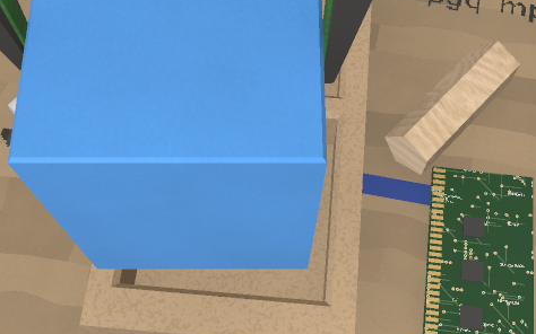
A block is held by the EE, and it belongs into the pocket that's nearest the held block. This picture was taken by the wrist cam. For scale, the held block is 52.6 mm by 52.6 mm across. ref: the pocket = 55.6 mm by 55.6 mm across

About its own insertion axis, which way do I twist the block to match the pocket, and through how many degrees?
Clockwise, through 5.4 degrees.
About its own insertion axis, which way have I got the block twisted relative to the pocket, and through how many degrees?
Counterclockwise, through 5.4 degrees.
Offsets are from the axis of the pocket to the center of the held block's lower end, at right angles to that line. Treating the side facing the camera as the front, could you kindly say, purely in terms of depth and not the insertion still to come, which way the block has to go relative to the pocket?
Toward the front
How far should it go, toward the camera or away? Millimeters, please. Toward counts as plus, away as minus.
+2.1 mm
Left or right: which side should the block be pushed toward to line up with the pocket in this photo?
right
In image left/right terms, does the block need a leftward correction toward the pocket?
No
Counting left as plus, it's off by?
6.0 mm
